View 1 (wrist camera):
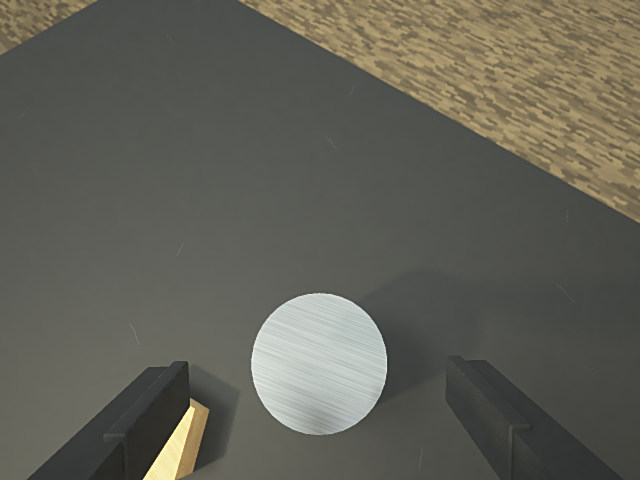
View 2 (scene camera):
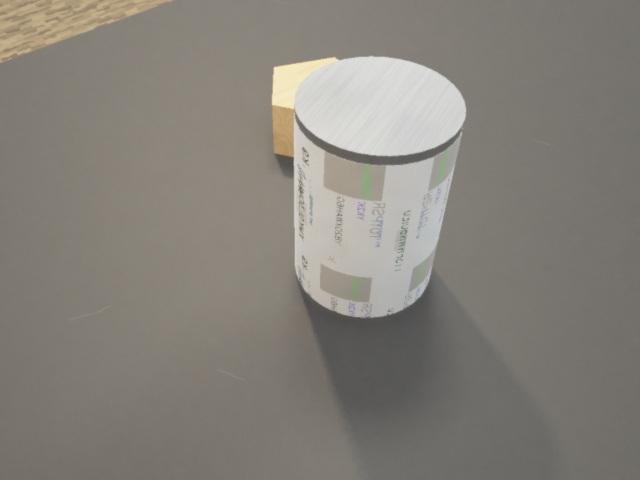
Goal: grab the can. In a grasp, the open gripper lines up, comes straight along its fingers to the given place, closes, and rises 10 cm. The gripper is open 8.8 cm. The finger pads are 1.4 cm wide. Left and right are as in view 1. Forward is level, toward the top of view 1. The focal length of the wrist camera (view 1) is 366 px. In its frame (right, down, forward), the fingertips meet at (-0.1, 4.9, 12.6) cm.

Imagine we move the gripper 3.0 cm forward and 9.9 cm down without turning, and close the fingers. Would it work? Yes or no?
Yes

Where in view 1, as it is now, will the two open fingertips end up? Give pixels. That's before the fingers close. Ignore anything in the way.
(248, 345) and (388, 342)
